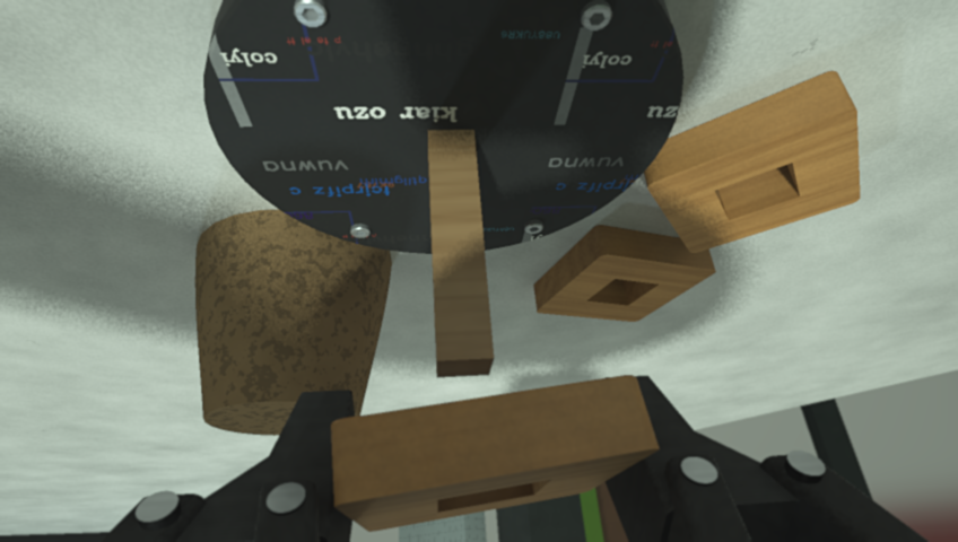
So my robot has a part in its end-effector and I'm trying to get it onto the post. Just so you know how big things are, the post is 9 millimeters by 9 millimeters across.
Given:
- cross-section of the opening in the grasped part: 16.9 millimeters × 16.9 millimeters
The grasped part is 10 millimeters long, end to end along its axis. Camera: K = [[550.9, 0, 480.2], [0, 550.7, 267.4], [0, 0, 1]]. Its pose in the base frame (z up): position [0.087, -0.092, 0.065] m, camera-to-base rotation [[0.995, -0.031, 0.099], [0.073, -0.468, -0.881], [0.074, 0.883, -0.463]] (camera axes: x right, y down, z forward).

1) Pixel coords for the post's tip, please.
(464, 368)
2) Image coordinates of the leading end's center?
(479, 432)
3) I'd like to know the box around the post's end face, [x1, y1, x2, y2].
[436, 358, 494, 377]
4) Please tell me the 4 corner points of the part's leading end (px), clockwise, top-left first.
(328, 419), (639, 372), (573, 439), (365, 475)
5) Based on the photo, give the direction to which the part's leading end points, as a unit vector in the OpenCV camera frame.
[-0.17, -0.86, 0.48]
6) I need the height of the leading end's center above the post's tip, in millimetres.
9 mm
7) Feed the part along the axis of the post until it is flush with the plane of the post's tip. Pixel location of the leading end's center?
(475, 379)
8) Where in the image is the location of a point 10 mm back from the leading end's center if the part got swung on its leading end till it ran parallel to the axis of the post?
(484, 496)
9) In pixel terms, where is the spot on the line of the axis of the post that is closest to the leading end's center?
(467, 424)
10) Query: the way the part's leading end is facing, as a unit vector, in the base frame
[-0.10, -0.03, -0.99]
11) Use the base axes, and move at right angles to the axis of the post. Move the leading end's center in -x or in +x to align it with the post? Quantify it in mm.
-x, 2 mm
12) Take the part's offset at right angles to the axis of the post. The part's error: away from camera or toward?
Away from the camera.
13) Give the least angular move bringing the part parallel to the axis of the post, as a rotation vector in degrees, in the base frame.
[2, -6, 0]
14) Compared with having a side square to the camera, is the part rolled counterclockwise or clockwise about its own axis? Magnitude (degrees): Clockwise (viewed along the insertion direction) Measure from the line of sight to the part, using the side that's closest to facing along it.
clockwise, 6°
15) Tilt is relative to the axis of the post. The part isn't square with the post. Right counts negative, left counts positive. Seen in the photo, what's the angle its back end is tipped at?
-6°
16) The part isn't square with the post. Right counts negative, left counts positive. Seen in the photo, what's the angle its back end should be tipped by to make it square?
6°
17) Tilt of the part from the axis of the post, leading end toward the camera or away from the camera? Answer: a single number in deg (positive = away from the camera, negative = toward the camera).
1
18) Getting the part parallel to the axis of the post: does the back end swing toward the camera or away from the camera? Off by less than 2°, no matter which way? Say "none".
none
